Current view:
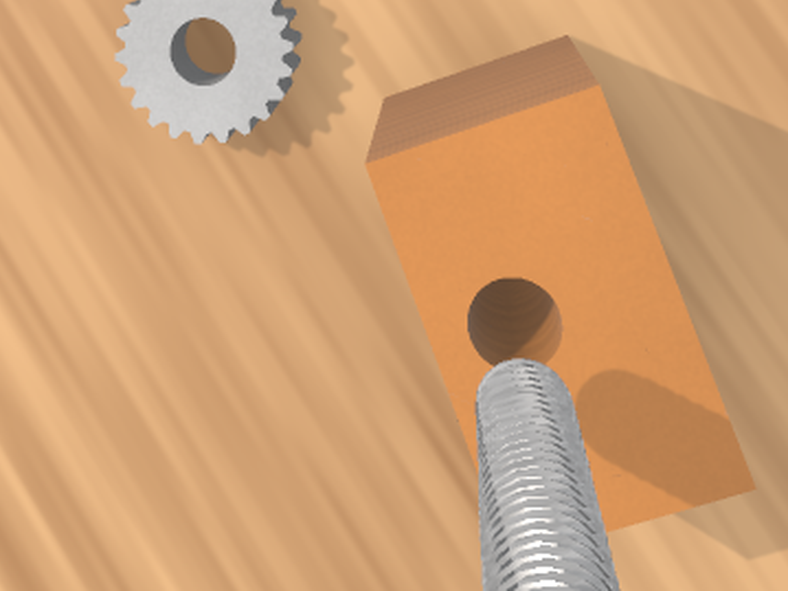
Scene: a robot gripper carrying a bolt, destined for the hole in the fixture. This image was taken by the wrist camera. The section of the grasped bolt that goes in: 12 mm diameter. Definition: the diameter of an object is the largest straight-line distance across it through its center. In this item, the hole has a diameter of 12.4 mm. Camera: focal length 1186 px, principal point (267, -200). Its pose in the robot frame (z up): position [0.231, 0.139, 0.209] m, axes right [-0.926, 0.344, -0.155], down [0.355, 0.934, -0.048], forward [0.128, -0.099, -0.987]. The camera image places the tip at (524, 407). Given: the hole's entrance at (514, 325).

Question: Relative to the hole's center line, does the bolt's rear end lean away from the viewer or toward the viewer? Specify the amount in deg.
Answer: Toward, 3 deg
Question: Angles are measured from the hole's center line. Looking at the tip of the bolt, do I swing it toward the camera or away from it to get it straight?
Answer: Toward
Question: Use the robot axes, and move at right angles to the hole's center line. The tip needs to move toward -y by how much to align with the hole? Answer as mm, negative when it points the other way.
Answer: 4.2
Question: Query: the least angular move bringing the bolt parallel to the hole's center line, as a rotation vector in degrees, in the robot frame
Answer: [-2, 1, 0]
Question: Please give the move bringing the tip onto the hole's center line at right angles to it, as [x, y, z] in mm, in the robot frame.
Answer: [-1.1, -4.2, 0.0]
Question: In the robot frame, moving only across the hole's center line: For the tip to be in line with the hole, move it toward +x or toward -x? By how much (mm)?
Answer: -x, 1.1 mm
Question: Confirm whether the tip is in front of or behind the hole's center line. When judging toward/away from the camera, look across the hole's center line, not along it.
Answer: Behind
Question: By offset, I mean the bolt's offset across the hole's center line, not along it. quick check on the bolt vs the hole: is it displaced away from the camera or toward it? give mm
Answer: away from the camera, 4.4 mm
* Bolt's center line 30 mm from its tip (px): (542, 535)
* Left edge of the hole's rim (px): (467, 327)
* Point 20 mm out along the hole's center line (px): (523, 392)
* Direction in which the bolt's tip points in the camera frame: [0.15, 0.09, 0.98]
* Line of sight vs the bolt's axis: 21 deg
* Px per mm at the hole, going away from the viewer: 7.8
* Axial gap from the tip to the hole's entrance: 14.0 mm
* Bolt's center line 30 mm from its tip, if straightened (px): (542, 550)
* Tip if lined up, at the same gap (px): (520, 370)
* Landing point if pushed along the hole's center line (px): (518, 358)
